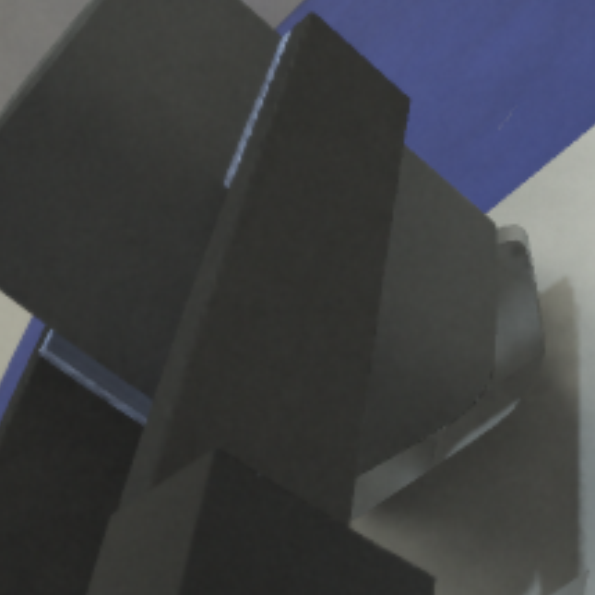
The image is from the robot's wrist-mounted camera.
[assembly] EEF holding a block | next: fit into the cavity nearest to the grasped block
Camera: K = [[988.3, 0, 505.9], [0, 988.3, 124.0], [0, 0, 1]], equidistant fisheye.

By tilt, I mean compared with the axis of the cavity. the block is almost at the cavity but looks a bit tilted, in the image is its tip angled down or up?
its tip is angled up.
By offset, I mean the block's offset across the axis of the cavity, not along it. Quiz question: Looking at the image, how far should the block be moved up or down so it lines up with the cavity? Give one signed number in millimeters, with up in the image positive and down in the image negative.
+1 mm
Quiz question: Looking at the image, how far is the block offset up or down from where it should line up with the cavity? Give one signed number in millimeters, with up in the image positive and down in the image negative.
-1 mm
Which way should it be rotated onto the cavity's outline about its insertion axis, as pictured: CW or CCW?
CCW
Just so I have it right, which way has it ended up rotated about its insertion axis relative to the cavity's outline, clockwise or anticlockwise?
Clockwise
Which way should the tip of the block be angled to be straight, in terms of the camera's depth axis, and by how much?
Toward the camera, 2°
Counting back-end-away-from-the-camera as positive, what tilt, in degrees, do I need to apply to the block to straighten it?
2 degrees
